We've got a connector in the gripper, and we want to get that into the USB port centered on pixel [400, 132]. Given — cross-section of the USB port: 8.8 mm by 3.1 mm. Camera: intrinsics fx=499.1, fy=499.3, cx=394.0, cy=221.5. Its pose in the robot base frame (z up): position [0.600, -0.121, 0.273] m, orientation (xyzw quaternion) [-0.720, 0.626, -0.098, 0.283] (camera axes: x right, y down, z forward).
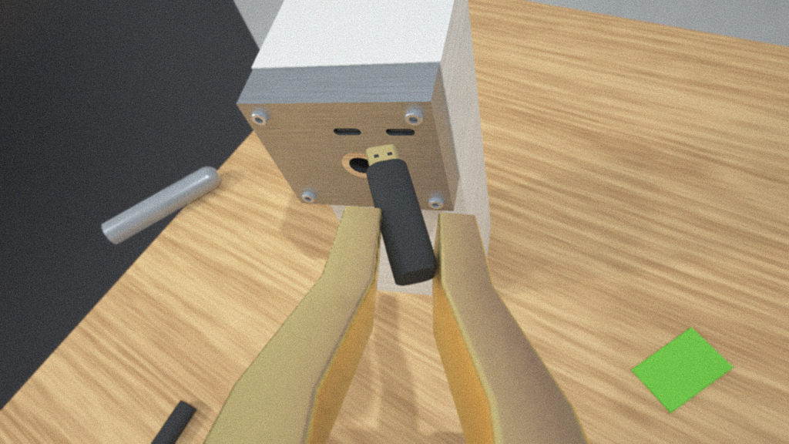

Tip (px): [380, 148]
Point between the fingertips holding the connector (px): [407, 238]
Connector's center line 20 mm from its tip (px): [397, 209]
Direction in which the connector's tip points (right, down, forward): [-0.24, -0.85, 0.48]

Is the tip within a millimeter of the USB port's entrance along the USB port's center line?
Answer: No
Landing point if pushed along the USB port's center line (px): [388, 117]

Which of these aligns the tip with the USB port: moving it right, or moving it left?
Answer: Right

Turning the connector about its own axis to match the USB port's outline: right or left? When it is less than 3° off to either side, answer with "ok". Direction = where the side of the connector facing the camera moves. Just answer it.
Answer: Left

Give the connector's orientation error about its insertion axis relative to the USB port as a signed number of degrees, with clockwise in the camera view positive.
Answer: 15°

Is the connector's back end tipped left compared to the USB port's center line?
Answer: No

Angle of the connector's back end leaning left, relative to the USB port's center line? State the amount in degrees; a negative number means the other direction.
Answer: -25

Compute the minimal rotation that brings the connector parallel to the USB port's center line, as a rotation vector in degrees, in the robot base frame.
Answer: [0, 6, -24]

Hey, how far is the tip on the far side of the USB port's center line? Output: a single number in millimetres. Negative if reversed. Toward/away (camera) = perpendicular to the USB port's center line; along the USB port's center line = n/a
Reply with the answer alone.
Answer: -4.7

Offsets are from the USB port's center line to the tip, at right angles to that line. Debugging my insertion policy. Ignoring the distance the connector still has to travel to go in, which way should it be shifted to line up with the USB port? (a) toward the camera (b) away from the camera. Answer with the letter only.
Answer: b

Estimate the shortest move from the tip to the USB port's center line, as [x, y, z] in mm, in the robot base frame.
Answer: [0.0, -2.1, -6.0]

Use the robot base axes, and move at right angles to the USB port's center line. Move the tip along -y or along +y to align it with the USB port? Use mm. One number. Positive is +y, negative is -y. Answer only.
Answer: -2.1

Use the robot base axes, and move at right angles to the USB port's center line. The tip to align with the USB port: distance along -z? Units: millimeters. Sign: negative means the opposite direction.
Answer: 6.0
